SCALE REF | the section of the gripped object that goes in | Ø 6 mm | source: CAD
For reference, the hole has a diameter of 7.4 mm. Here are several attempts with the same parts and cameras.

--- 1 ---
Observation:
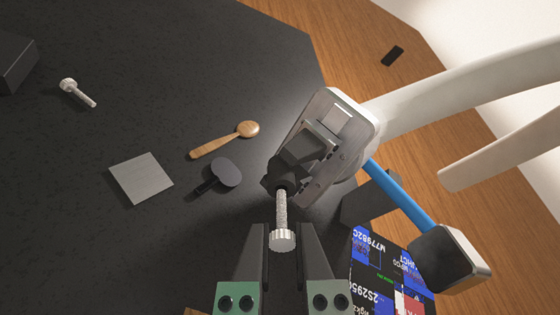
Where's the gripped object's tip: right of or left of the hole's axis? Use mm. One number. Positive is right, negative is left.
0
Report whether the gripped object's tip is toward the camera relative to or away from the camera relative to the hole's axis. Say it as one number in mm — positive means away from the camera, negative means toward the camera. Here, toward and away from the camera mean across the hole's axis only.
0
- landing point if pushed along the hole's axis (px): (281, 190)

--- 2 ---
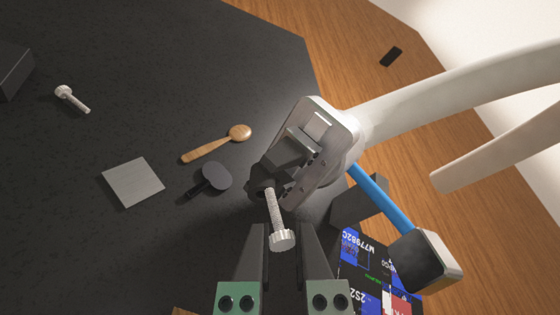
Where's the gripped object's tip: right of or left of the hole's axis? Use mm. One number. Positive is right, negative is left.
5
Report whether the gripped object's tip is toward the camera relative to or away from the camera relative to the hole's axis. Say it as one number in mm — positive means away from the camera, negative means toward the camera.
-12
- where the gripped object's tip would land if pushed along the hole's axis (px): (269, 183)

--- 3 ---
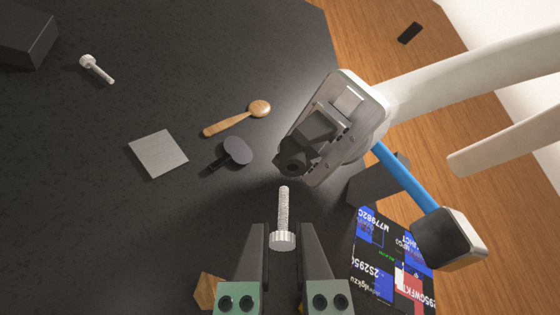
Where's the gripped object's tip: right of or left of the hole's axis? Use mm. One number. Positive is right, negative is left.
-5
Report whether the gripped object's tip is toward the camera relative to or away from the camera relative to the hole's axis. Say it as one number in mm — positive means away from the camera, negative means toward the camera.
-1
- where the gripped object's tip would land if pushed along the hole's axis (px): (284, 167)

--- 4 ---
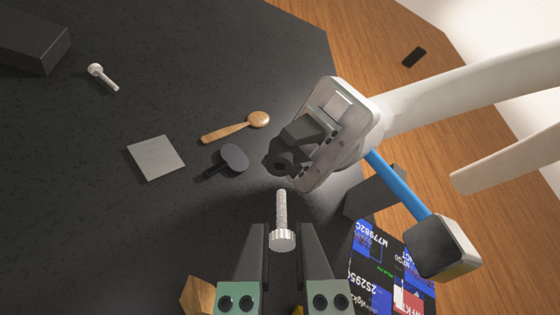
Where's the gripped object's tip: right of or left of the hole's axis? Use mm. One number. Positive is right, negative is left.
3
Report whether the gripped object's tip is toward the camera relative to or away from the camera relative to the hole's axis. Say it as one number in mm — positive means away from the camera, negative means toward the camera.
3
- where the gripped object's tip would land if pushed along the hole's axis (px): (283, 170)

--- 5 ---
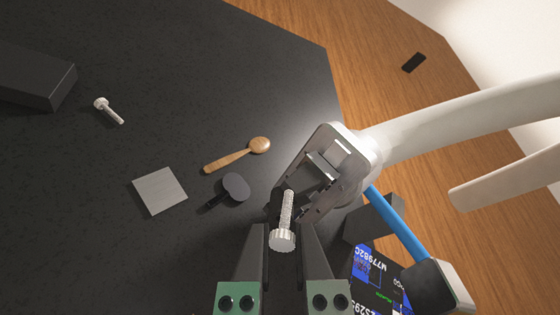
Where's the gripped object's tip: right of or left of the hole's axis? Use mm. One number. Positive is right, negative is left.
4
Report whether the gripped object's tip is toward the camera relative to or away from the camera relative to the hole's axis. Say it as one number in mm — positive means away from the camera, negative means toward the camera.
-30
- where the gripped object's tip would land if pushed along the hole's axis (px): (289, 192)

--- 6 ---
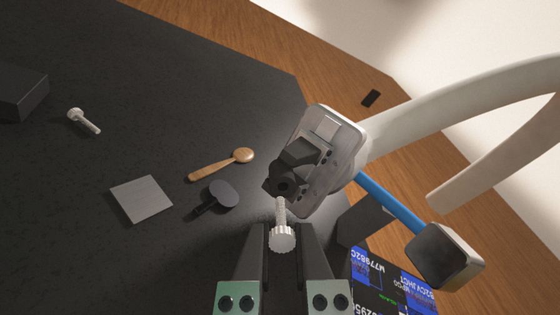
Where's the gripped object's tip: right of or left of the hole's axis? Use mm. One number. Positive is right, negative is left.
-3
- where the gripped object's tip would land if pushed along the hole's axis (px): (278, 188)

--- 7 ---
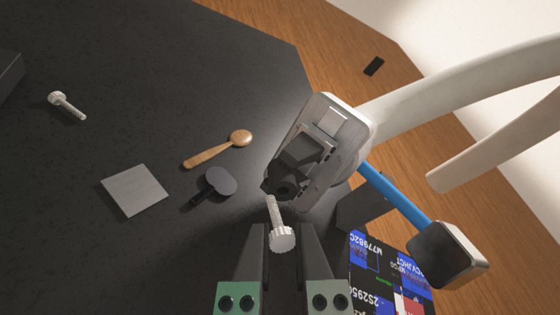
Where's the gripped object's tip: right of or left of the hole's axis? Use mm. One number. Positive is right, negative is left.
-8
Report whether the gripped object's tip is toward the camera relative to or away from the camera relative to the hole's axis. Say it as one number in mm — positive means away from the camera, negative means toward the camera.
2
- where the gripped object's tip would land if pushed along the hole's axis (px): (270, 195)

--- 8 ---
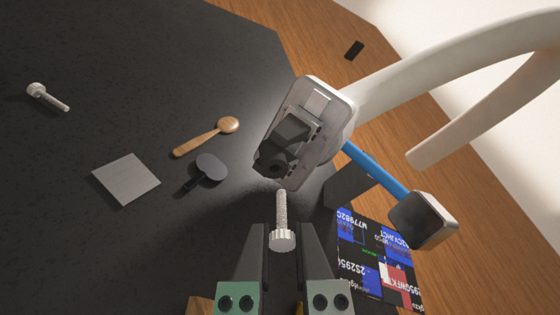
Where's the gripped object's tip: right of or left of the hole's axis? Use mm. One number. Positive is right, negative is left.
1
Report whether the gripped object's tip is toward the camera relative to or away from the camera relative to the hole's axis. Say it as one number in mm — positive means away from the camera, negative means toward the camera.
1
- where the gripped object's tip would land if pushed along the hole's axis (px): (277, 170)
